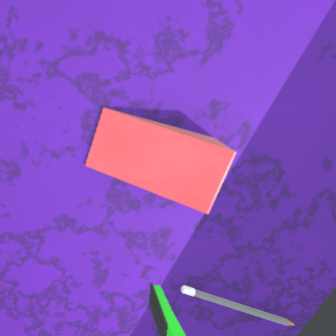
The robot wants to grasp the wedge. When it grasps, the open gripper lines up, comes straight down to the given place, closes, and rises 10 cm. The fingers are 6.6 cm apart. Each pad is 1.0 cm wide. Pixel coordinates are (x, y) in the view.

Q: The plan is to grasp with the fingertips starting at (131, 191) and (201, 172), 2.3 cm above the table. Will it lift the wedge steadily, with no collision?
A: No.
